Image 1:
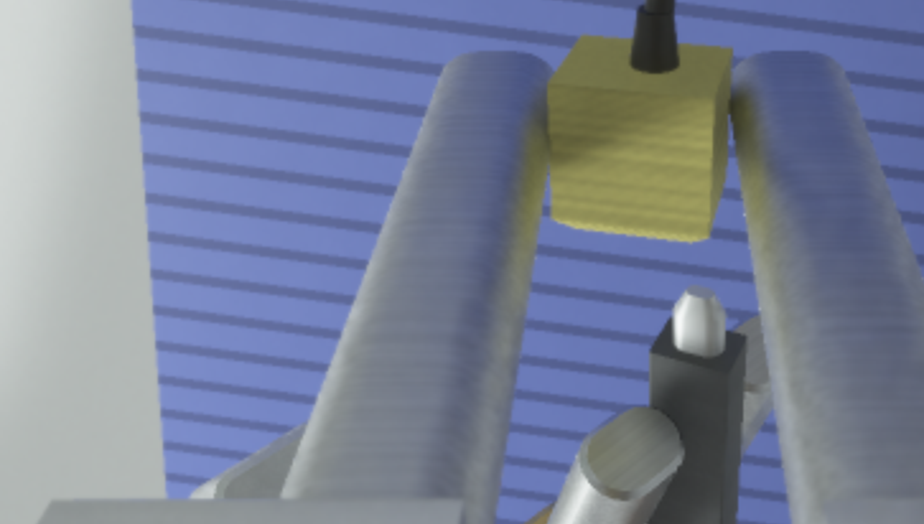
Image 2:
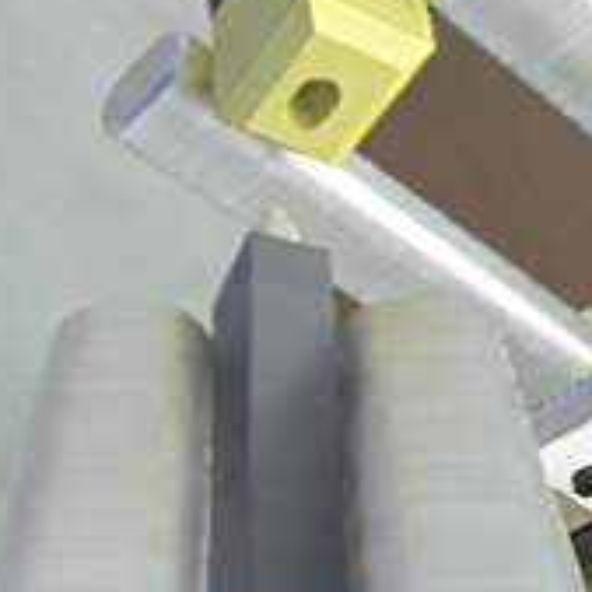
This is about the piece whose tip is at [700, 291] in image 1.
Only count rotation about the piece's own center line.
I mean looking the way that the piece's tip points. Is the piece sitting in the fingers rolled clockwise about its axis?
Yes
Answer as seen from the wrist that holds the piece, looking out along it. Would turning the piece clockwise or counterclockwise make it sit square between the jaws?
Counterclockwise
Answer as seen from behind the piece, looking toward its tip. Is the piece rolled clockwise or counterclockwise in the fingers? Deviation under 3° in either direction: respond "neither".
Clockwise
